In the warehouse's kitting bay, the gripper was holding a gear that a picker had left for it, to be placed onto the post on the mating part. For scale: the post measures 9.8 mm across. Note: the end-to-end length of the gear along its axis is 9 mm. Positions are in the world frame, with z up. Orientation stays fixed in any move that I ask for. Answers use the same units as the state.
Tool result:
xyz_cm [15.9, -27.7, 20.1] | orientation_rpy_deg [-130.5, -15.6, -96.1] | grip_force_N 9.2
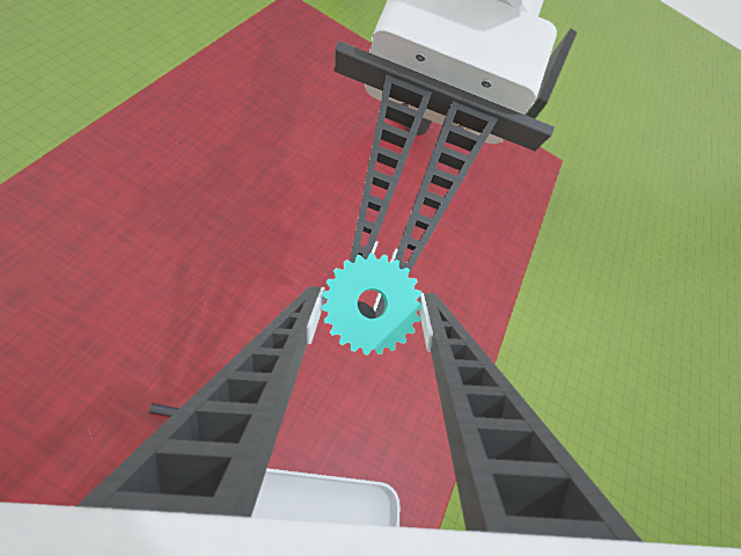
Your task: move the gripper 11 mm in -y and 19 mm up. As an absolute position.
[15.9, -28.8, 22.0]
